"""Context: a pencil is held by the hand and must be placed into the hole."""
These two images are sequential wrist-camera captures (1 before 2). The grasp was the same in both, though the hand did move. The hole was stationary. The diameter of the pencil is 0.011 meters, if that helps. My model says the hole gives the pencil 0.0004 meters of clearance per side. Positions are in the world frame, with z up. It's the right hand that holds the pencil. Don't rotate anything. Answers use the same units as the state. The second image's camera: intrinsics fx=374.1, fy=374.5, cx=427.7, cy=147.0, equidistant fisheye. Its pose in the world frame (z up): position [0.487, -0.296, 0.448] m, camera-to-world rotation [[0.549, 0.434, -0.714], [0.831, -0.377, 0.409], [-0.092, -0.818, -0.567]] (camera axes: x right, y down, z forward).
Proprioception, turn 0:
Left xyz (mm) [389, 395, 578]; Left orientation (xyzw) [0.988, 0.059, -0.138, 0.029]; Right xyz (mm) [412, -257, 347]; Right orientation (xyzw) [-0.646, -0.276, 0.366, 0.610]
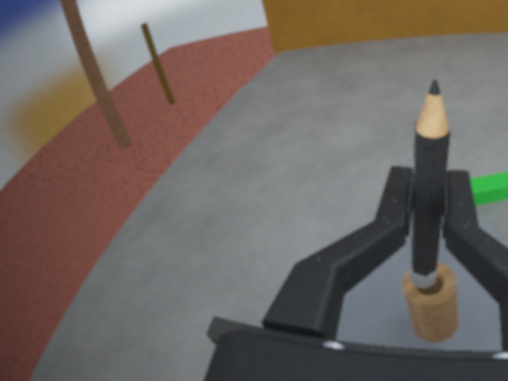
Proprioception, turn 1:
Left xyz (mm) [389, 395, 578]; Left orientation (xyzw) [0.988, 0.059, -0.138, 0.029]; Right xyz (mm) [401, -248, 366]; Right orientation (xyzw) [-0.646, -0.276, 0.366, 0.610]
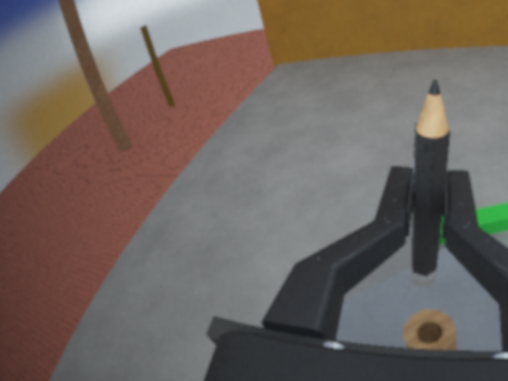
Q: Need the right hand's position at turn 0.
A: [412, -257, 347]
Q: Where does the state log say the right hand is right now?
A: [401, -248, 366]
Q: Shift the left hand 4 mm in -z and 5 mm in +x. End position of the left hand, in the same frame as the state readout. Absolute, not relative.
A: [394, 395, 574]
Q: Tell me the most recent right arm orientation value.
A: [-0.646, -0.276, 0.366, 0.610]
